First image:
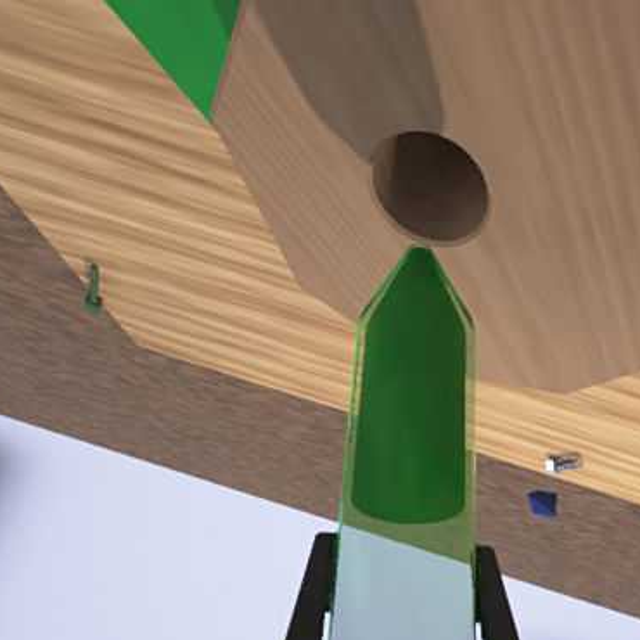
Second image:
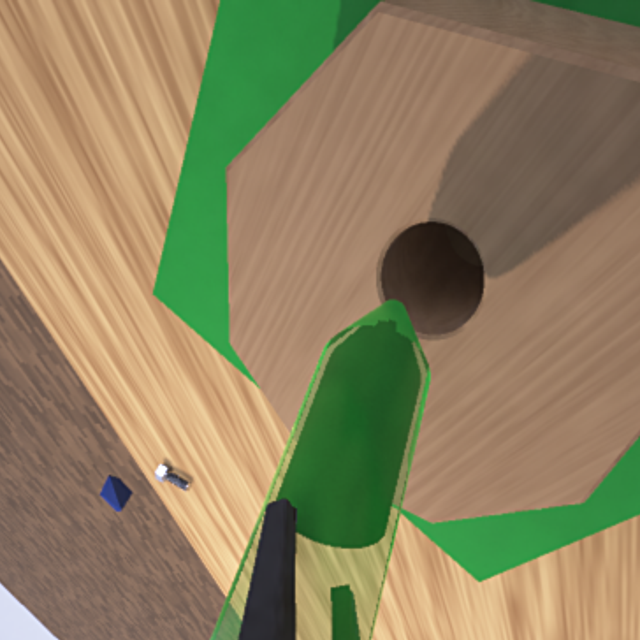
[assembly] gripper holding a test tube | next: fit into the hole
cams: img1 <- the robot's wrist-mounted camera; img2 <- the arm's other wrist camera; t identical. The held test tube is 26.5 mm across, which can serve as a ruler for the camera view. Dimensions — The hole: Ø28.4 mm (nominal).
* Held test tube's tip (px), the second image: (393, 311)

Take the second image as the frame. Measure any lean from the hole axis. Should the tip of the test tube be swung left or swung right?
It should be swung right.

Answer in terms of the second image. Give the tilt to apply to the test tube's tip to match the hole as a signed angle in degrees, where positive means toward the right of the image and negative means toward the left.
+13°
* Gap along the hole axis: 10.9 mm
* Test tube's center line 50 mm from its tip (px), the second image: (348, 458)
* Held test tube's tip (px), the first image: (419, 254)
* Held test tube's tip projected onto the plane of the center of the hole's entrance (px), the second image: (409, 294)
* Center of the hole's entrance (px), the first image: (428, 195)
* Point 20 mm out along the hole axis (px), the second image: (398, 316)
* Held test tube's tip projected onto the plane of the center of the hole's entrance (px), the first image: (432, 218)

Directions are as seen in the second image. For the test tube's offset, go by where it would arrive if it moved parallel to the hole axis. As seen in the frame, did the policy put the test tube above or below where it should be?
Below
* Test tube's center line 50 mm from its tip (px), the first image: (411, 435)
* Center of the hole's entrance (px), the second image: (428, 283)
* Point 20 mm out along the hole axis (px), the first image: (402, 266)

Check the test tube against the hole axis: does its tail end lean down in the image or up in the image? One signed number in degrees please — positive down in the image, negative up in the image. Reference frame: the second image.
+10

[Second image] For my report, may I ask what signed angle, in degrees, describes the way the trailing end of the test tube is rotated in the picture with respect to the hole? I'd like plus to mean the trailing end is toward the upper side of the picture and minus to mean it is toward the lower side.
-10°

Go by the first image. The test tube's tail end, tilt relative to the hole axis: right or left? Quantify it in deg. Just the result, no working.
Right, 13°

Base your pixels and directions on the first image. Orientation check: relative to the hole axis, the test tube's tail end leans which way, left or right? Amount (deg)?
Right, 13°

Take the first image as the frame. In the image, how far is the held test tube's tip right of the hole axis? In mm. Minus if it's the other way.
+2.7

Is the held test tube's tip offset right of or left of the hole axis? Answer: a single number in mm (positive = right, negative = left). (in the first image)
+2.7
